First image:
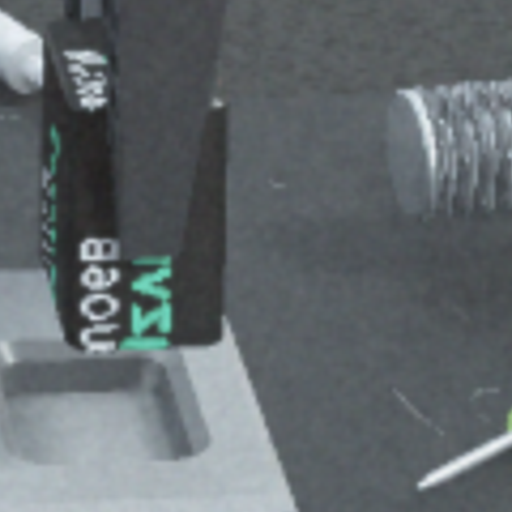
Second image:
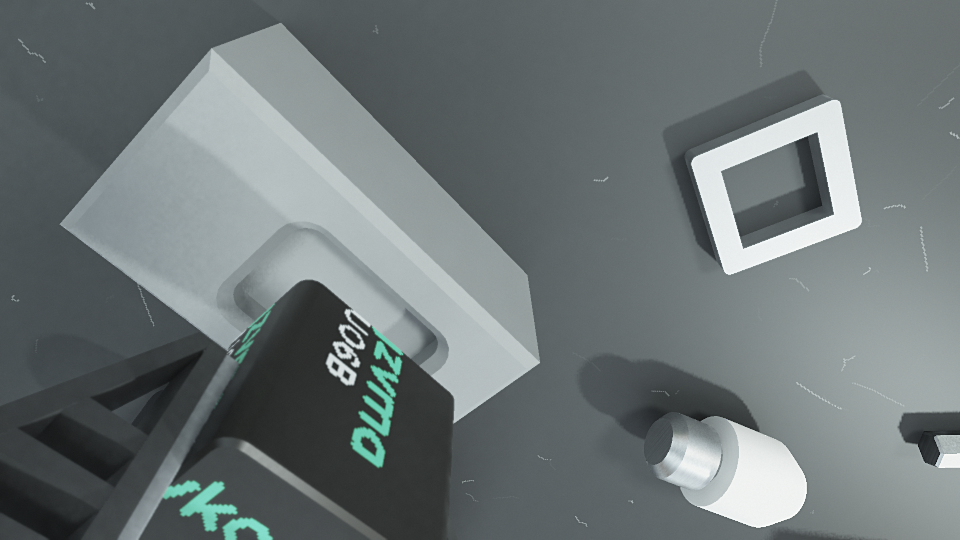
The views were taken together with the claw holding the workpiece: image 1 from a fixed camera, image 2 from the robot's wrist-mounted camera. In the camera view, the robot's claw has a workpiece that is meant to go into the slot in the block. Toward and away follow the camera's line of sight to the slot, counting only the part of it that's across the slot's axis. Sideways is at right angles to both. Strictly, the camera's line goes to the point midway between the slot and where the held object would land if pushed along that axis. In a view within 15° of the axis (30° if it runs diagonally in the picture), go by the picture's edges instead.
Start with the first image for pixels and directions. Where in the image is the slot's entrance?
[94, 398]

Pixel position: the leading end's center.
[130, 300]

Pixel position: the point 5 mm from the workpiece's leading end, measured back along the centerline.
[130, 261]

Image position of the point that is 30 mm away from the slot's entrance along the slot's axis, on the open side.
[97, 169]

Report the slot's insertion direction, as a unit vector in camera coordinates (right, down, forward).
[0.00, 0.97, 0.26]

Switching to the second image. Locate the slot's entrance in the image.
[335, 327]

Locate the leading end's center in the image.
[345, 375]

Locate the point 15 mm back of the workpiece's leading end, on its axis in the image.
[322, 449]

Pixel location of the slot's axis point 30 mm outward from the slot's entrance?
[284, 460]

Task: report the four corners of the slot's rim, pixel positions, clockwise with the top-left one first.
[219, 302], [303, 224], [446, 351], [362, 414]

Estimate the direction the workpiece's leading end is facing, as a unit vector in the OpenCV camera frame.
[0.00, -0.46, 0.89]

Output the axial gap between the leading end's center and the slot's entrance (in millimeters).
13.9

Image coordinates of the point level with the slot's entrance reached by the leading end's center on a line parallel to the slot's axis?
[361, 323]

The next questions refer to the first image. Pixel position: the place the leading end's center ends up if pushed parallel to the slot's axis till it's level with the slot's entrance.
[128, 405]

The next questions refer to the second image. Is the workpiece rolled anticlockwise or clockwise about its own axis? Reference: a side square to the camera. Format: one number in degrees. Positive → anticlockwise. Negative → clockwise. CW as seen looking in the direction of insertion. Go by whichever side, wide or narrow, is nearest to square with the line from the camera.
-28

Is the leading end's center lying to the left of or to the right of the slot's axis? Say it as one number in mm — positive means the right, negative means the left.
3.9

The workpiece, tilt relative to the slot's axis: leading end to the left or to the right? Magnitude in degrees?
0°

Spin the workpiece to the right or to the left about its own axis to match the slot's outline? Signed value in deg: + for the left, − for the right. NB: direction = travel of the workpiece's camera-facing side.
0

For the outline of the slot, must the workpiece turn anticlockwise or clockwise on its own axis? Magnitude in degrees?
0°

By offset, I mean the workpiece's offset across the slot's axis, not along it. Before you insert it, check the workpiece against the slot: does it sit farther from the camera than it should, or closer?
Closer

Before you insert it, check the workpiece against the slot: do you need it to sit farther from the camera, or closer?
Farther
